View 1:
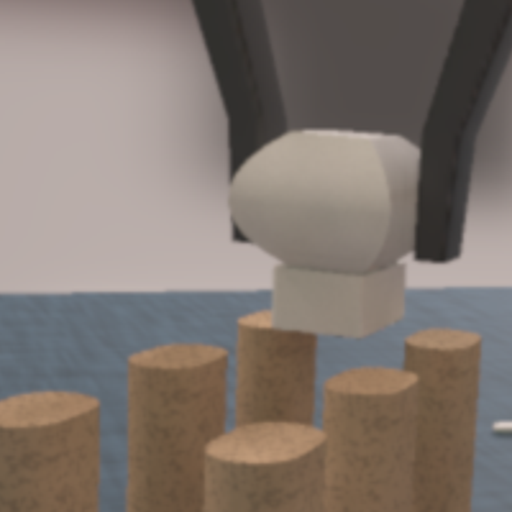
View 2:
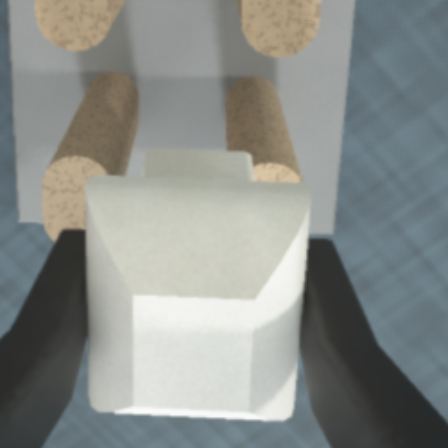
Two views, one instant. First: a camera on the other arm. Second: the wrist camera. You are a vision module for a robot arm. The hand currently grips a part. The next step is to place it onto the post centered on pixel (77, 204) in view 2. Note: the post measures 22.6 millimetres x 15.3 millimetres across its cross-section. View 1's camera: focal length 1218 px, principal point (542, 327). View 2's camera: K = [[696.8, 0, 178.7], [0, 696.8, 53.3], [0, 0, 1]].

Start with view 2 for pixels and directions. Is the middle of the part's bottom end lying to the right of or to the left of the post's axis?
right

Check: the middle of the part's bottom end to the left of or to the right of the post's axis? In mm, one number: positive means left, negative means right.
-25

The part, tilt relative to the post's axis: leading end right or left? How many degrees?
0.0°

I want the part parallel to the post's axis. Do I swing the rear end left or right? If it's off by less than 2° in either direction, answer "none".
none

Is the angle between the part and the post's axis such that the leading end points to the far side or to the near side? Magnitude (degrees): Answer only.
0.0°
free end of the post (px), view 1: (444, 338)
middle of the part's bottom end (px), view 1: (339, 323)
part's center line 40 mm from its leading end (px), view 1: (347, 150)
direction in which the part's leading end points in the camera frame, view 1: [-0.07, 0.98, 0.19]
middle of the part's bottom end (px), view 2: (196, 213)
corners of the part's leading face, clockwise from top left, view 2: (146, 147), (251, 151), (245, 275), (145, 270)
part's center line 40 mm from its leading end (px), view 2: (192, 339)
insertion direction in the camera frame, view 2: [0.04, -0.28, 0.96]
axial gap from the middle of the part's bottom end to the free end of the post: 1 mm
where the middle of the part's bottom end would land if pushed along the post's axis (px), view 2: (196, 211)
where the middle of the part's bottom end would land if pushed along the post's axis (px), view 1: (339, 325)
